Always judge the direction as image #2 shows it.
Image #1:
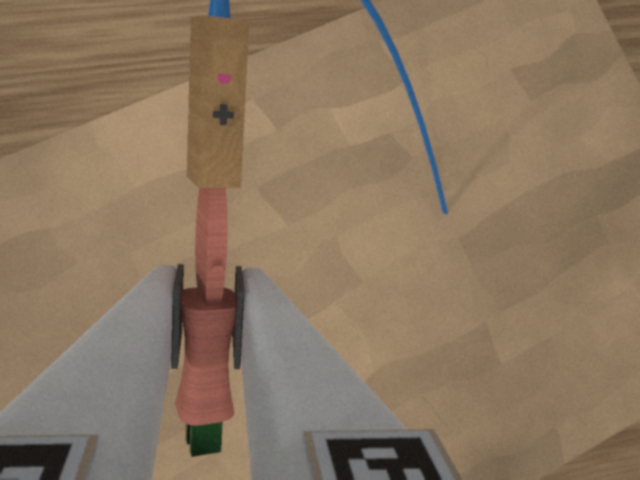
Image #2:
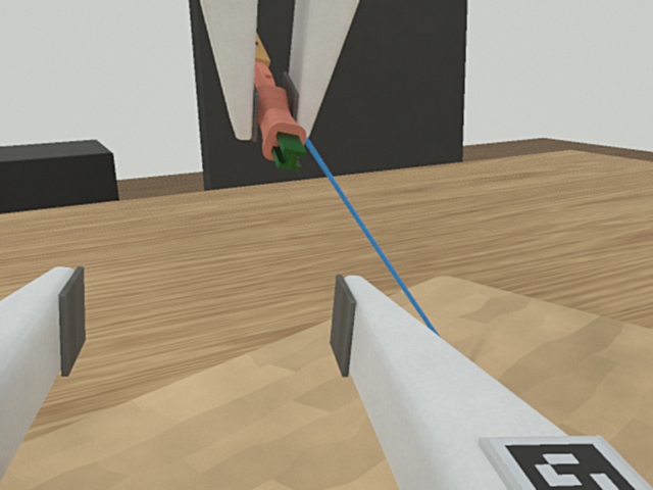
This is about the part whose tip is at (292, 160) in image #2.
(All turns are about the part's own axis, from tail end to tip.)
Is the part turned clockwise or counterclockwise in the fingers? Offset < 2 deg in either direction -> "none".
Clockwise
